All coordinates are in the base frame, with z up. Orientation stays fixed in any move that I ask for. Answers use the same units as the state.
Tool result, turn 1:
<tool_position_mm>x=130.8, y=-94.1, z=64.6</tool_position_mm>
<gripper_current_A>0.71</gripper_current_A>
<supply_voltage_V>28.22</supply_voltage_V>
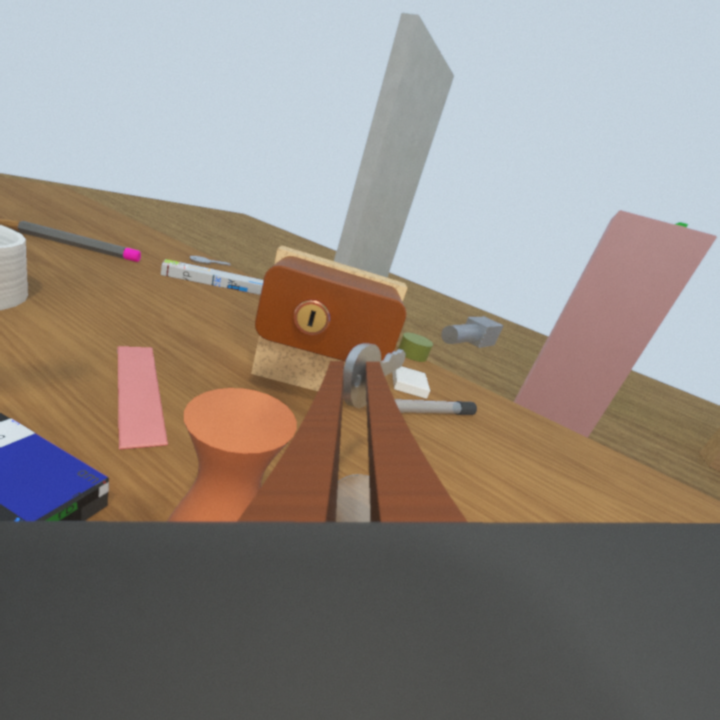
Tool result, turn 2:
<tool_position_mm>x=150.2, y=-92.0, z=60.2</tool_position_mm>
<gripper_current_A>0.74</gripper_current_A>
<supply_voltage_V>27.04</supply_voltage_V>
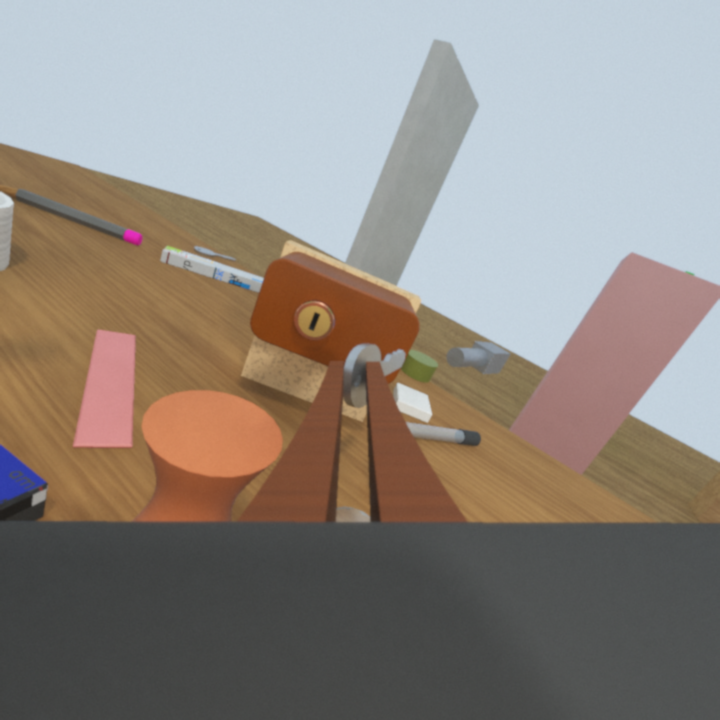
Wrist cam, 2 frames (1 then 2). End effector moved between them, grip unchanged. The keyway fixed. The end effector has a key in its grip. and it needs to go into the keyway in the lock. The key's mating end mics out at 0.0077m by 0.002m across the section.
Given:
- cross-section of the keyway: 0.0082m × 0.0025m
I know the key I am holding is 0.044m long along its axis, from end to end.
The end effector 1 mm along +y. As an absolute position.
x=150.2, y=-91.0, z=60.2
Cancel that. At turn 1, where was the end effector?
x=130.8, y=-94.1, z=64.6
